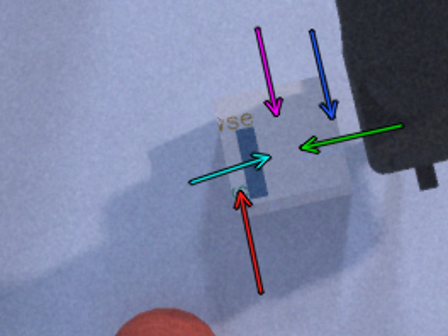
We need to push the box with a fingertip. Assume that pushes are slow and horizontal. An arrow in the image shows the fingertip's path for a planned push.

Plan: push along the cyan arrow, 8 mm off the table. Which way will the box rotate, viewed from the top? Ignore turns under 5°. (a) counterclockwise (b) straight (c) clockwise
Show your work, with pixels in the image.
The push goes from [191, 182] to [268, 157].
In the image, it goes mostly right.
The center of mass is at [283, 147]. Projected to the push's height, it's at [285, 151].
The push's line passes through the center of mass.
Pushing right, through the center of mass, slides it with almost no turn.
Answer: b
